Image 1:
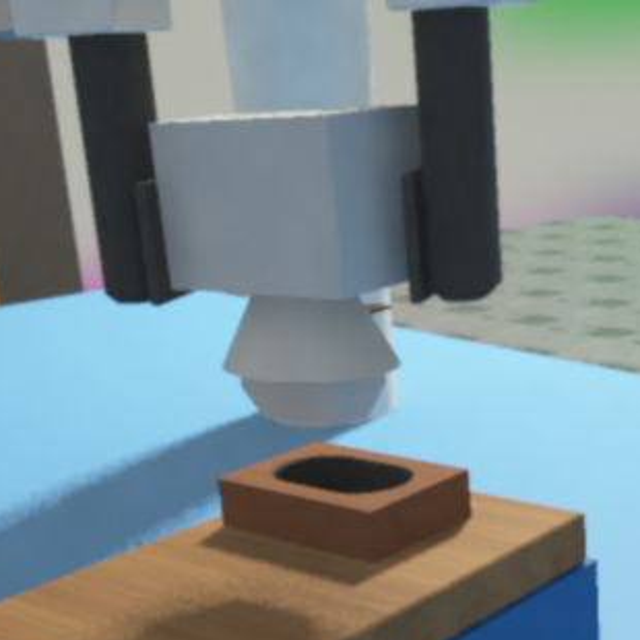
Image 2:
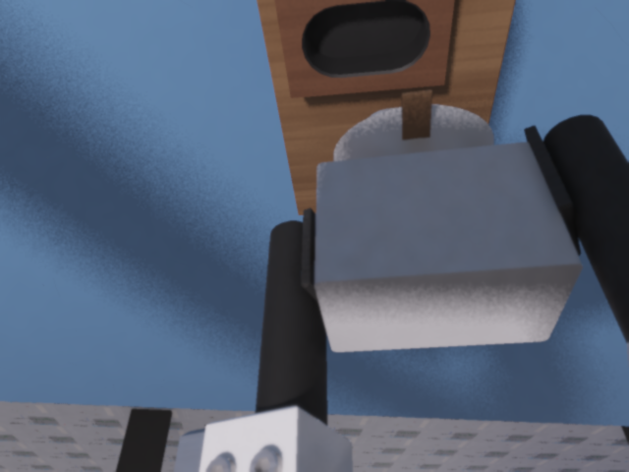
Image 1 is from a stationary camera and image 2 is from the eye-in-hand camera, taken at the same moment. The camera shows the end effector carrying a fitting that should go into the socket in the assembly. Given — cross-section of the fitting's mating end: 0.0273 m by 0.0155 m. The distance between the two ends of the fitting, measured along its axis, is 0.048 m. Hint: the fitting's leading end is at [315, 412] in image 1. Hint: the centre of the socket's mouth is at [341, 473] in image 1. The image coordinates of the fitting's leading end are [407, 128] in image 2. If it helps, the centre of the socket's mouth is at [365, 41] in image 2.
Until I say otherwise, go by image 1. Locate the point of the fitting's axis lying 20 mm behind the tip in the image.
[302, 294]
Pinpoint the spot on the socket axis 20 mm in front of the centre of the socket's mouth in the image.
[331, 366]
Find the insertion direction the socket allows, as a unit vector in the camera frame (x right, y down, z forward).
[0.06, 0.95, 0.32]
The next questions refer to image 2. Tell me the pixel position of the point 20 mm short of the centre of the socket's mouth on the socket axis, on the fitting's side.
[371, 91]
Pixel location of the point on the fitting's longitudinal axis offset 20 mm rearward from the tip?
[418, 190]
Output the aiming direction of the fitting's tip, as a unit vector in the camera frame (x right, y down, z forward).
[0.02, -0.77, 0.64]
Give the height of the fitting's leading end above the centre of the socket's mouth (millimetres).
15.8
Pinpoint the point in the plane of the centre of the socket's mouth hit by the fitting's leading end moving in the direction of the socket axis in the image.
[400, 88]
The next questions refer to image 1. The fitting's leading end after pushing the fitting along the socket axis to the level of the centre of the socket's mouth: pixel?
[324, 501]
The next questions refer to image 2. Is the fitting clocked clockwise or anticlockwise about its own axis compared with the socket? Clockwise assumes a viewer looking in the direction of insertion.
Anticlockwise
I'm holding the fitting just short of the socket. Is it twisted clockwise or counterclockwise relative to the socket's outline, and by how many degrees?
Counterclockwise, 3 degrees.
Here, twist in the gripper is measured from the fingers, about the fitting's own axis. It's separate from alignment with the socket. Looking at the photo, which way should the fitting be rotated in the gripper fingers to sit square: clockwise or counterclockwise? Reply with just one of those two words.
counterclockwise
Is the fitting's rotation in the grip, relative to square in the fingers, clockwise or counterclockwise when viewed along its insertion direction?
Clockwise
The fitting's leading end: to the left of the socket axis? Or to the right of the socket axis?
Right
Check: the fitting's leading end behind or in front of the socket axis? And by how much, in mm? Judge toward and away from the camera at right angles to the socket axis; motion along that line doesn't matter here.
14.3 mm behind
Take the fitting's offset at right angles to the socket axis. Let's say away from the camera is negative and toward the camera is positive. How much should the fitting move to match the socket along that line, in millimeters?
+14.3 mm
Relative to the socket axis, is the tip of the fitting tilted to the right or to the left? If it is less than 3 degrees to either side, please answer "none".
none
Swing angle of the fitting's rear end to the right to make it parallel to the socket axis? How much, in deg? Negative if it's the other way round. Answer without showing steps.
1
